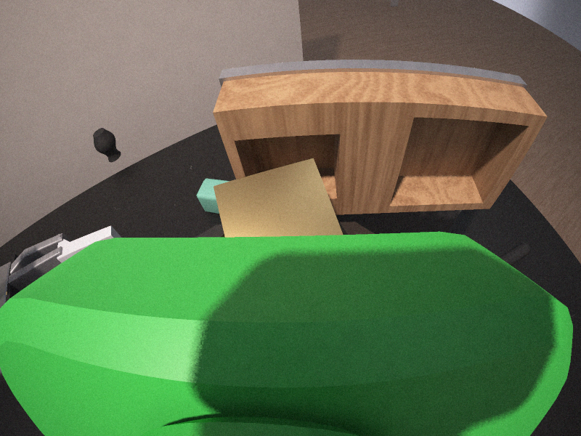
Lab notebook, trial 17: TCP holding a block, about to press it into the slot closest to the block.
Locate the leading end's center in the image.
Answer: x=267, y=192
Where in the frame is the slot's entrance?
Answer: x=291, y=172
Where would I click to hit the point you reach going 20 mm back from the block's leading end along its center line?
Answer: x=279, y=230
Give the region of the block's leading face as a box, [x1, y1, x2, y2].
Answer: [213, 157, 313, 220]
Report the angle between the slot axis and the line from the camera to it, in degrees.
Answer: 48.1°
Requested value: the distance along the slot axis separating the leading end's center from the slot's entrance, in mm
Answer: 12.7 mm
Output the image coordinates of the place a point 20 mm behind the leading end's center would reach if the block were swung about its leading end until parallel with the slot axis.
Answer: x=265, y=228
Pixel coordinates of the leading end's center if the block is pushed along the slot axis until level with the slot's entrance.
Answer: x=269, y=173
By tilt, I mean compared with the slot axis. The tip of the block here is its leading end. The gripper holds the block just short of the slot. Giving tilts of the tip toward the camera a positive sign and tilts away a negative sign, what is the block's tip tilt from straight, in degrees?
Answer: +12.2°
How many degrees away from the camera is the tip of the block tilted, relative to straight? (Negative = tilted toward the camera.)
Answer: -12.2°
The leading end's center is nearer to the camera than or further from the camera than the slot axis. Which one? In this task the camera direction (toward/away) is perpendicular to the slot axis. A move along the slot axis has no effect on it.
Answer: Further
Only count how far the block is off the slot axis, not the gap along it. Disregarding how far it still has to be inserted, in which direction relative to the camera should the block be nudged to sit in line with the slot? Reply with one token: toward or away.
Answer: toward
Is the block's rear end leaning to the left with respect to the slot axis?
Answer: No
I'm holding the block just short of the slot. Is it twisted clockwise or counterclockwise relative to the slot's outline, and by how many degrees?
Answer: Clockwise, 2.9 degrees.
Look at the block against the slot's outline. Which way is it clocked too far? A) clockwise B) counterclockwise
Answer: A
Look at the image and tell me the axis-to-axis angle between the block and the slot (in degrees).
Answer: 22.2°
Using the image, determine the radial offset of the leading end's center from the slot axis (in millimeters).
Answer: 11.2 mm
